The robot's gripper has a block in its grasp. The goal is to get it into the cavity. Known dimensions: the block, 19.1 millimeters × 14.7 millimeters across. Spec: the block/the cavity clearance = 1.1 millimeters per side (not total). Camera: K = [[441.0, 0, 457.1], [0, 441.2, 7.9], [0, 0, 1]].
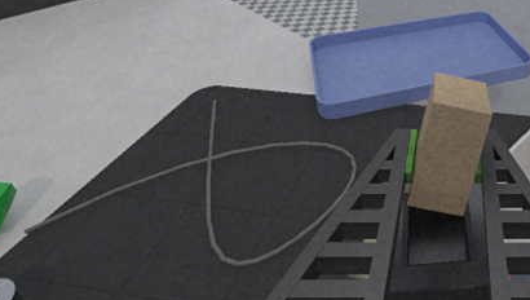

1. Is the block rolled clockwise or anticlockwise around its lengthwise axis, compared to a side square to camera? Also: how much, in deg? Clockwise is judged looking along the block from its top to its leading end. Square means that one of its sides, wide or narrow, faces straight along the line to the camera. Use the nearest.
Anticlockwise, 8°

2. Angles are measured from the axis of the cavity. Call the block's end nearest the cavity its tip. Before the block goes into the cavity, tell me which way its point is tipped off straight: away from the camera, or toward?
Toward

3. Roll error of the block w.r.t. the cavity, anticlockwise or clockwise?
Clockwise

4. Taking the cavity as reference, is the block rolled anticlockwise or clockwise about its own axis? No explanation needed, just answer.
Clockwise

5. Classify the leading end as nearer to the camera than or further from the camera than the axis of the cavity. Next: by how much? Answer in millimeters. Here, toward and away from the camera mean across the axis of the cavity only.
Further, 1.7 mm

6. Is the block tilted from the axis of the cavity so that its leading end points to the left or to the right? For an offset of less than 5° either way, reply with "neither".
Left
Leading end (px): (435, 187)
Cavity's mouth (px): (437, 224)
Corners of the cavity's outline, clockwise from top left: (407, 196), (462, 192), (470, 256), (406, 261)
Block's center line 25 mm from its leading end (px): (457, 106)
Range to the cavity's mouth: 14.0 cm
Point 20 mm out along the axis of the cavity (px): (436, 171)
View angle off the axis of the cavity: 39°
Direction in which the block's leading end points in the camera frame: [-0.24, 0.94, 0.22]
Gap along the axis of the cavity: 12.3 mm
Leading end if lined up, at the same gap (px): (436, 192)
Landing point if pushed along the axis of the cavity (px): (436, 218)
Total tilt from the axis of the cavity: 18°
